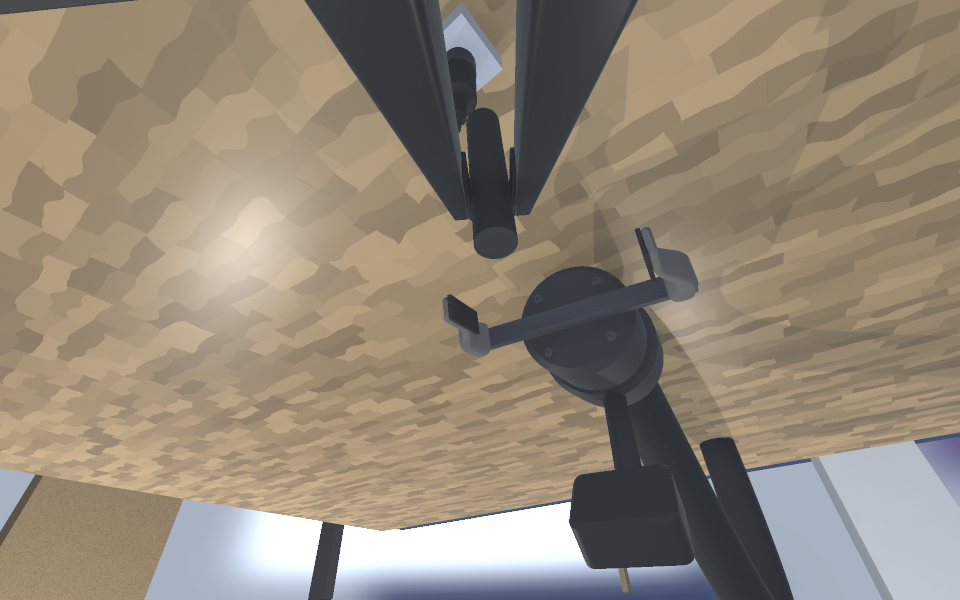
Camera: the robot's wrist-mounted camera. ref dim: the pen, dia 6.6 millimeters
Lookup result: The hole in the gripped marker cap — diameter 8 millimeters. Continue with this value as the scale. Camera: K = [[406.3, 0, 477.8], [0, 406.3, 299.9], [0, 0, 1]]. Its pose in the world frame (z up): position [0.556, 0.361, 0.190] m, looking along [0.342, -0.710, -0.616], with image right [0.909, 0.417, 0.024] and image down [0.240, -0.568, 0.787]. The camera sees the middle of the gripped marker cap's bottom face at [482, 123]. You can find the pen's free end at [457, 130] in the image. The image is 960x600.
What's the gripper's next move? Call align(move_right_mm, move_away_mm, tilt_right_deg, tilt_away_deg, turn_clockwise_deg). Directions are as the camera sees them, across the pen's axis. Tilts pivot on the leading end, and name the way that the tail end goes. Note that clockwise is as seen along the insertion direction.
align(-8.1, 5.2, -2, 0, 0)
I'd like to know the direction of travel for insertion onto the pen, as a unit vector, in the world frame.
[0.00, 0.00, -1.00]
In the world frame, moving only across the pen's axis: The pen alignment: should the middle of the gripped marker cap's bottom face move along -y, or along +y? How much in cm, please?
-y, 0.8 cm
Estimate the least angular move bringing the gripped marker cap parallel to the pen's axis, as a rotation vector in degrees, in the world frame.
[0, -1, 0]
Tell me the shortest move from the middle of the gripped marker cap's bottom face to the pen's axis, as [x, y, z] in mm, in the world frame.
[-5.1, -8.1, 0.0]
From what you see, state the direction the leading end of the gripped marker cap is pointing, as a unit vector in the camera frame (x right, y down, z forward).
[-0.05, -0.79, 0.61]
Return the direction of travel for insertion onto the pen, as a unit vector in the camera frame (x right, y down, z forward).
[-0.02, -0.79, 0.62]
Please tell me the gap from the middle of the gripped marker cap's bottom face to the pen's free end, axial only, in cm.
0.5 cm
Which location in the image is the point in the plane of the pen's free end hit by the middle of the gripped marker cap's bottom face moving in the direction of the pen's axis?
[482, 114]
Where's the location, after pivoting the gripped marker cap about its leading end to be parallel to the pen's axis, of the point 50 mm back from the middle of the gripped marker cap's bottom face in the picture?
[489, 232]
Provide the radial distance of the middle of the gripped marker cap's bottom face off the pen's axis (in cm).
1.0 cm
